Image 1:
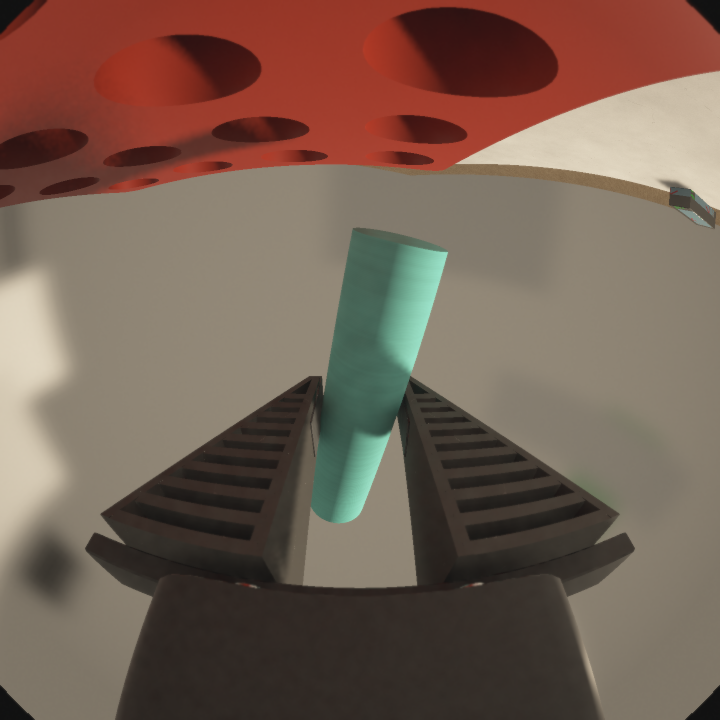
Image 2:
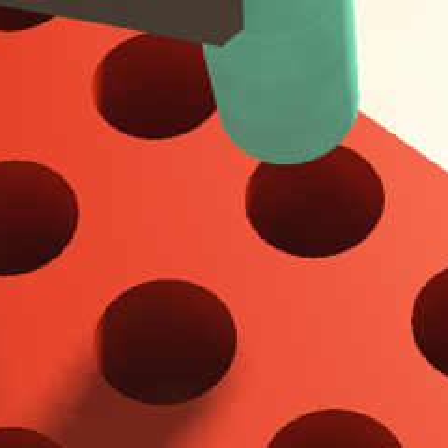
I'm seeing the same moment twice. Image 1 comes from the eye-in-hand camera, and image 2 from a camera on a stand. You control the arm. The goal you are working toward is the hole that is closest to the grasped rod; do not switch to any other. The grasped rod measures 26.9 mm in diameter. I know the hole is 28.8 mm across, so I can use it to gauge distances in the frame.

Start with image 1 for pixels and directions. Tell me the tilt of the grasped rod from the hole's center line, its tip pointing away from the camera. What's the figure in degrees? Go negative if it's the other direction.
-2
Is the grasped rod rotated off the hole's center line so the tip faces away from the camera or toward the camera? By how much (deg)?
Toward, 2°
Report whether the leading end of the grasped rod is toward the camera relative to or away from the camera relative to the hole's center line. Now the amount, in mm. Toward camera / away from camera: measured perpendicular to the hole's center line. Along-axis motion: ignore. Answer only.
Toward, 4.2 mm
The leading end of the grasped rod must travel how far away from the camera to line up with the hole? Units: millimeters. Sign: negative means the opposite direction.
4.2
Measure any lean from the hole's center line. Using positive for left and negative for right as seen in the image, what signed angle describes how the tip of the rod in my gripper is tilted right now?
-9°
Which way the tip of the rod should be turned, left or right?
It should be turned to the left.
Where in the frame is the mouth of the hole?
(416, 131)
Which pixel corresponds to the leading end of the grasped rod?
(400, 238)
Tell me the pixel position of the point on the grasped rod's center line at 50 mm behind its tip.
(365, 386)
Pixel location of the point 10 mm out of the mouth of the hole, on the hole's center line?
(414, 163)
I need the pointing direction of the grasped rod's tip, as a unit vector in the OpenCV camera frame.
[0.19, -0.85, -0.49]
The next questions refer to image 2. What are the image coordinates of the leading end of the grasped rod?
(288, 100)
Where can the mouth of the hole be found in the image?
(314, 198)
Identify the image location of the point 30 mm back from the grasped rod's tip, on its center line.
(275, 13)
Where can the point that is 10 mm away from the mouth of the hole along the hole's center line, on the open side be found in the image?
(314, 170)
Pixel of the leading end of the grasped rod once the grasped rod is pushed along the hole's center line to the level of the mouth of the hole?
(290, 197)
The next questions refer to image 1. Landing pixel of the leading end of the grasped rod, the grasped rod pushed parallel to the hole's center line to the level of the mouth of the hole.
(407, 126)
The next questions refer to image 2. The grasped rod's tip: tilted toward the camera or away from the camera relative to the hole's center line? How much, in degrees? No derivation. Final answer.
Away, 8°
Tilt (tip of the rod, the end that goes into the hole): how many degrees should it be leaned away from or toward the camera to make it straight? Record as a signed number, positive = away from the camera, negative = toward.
-8°
